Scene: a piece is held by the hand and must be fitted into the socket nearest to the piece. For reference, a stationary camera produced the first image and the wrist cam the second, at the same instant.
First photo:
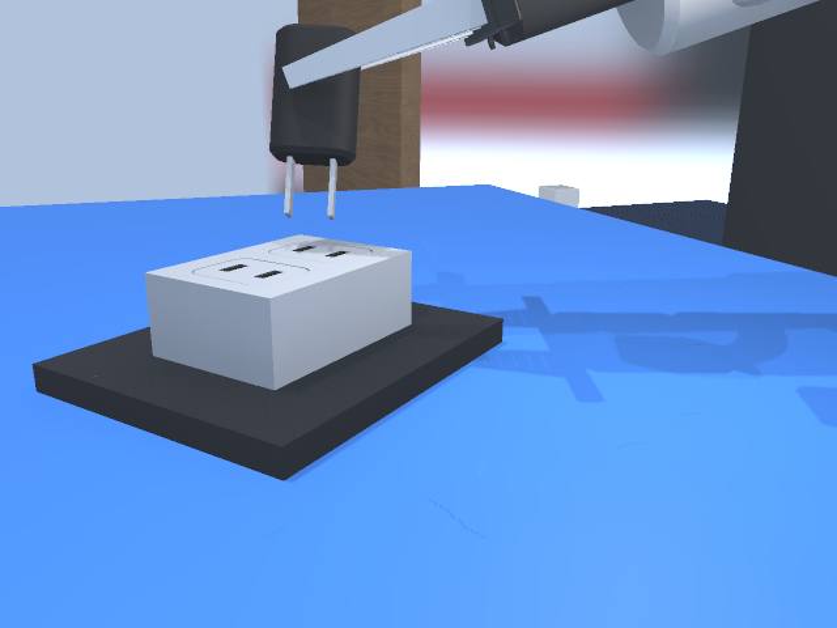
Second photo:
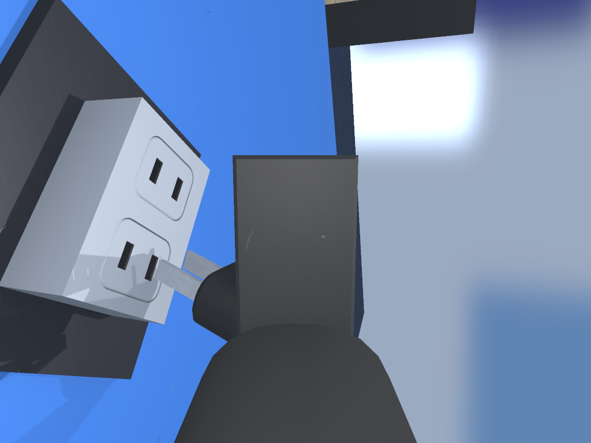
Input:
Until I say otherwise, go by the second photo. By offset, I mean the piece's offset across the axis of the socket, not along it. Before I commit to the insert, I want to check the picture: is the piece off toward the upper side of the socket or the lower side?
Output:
It's off toward the upper side in the picture.
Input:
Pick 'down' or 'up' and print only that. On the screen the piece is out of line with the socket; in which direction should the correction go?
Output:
down
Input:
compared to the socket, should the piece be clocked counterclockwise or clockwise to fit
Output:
clockwise
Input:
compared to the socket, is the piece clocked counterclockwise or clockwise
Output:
counterclockwise
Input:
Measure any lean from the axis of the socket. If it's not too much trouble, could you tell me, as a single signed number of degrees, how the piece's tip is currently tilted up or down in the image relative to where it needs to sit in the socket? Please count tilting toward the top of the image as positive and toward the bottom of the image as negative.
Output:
+20°
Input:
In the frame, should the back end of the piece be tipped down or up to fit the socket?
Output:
up
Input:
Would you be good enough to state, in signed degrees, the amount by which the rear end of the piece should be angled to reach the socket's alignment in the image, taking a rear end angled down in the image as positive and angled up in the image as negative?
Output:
-20°
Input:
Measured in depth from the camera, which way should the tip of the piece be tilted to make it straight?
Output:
Away from the camera
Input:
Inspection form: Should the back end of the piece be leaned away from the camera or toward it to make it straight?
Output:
The back end should be leaned 4° toward the camera.
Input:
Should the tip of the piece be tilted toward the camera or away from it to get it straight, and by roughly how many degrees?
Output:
Away from the camera, 4°
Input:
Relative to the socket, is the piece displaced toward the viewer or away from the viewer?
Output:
Away from the viewer
